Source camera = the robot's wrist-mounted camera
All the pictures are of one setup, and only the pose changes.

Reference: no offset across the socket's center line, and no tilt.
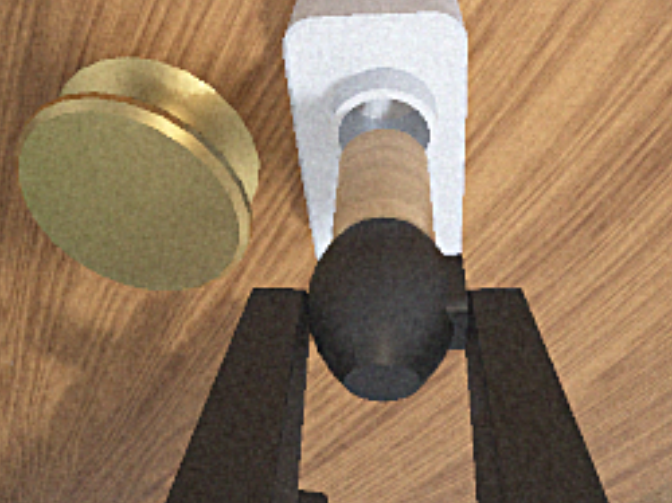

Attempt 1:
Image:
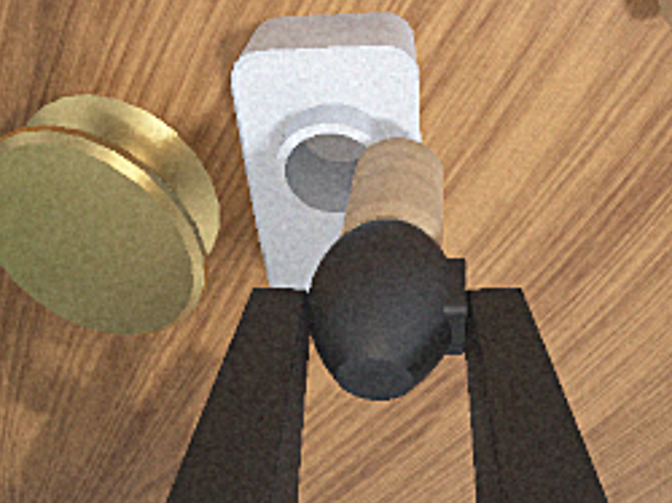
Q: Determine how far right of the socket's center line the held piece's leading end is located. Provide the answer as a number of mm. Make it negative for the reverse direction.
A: 11.7
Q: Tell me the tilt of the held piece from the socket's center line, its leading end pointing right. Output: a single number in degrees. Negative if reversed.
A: 5
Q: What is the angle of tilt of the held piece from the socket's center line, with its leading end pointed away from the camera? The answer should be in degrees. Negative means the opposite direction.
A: -3

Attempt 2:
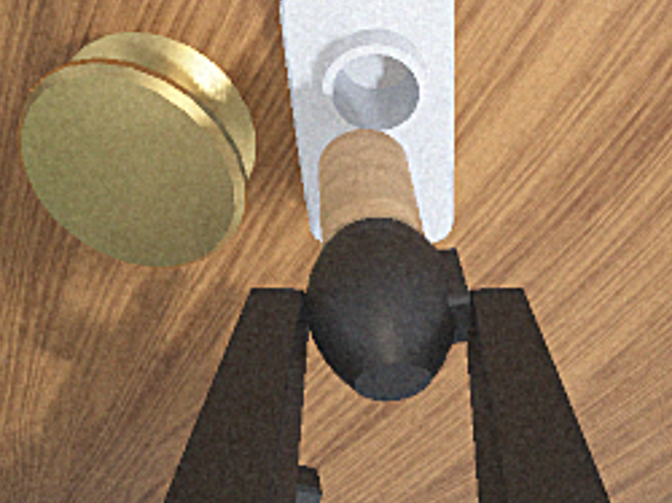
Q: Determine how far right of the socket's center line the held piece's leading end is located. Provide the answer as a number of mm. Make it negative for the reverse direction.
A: -1.7
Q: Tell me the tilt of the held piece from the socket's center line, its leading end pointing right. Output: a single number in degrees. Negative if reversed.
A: -7
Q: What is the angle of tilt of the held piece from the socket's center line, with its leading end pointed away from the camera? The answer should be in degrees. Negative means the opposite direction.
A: -3

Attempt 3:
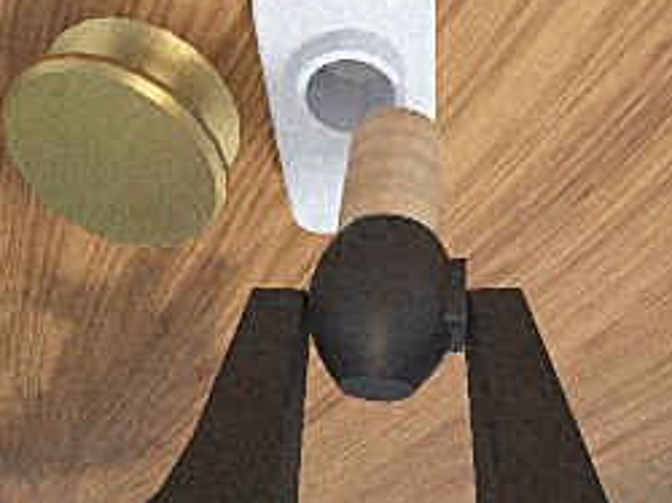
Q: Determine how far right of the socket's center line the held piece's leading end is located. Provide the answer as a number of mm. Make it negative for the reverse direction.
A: 8.7
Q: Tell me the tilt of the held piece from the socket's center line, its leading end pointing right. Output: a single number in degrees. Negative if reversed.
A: 2
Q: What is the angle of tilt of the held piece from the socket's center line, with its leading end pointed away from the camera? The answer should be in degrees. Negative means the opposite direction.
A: -6

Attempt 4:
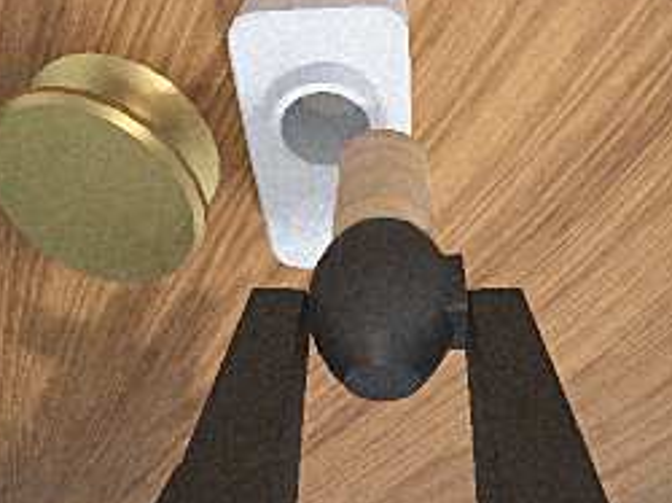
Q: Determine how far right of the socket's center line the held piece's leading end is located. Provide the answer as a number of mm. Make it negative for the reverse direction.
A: 10.8
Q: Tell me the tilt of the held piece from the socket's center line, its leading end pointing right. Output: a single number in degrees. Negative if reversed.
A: 0
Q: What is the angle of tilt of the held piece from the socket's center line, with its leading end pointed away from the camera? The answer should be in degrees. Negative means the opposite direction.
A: 0

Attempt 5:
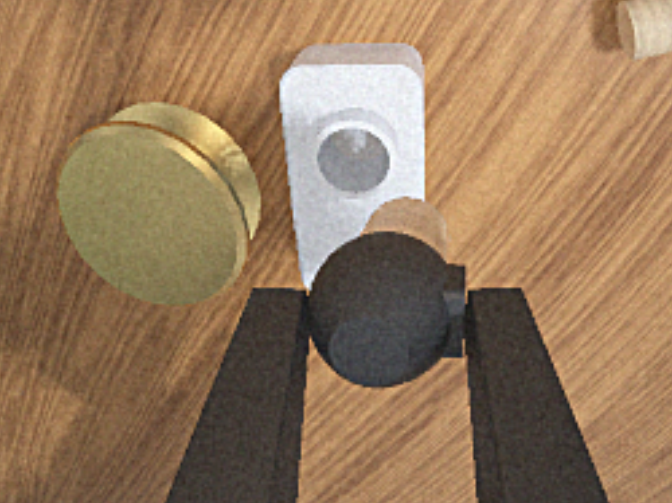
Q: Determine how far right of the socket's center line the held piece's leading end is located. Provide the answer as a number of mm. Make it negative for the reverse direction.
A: 13.1
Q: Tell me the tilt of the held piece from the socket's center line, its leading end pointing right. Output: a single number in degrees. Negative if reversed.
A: 6
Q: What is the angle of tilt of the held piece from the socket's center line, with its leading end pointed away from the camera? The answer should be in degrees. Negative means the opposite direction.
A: 14

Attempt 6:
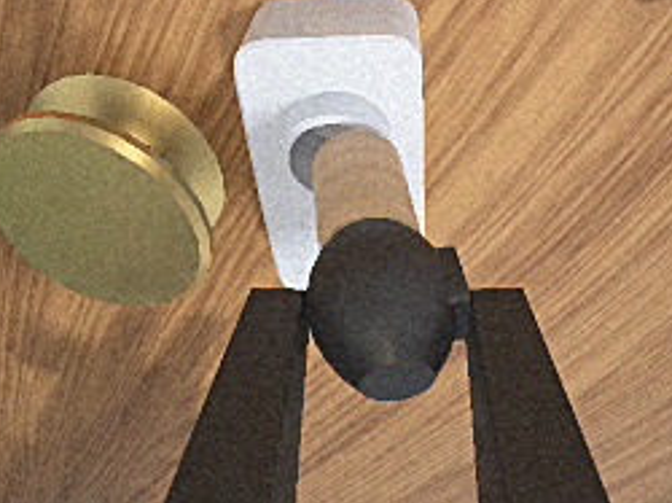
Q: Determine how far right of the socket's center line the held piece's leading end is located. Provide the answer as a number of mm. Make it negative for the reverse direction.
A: 3.6
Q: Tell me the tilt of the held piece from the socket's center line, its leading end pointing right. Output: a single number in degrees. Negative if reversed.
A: -9
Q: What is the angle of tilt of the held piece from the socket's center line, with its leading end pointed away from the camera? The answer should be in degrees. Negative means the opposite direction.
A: 1

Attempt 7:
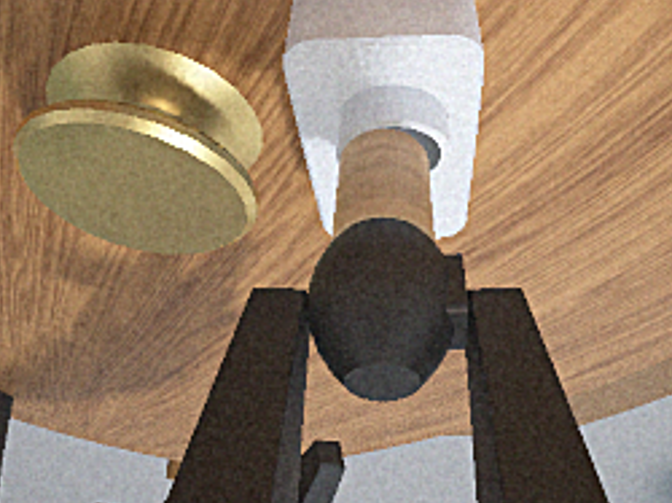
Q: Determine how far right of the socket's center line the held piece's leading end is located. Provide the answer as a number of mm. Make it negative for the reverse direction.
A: -1.7
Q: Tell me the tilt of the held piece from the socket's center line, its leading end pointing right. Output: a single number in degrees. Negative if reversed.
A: 0
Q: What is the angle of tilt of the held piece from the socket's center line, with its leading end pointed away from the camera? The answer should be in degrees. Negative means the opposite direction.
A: 17
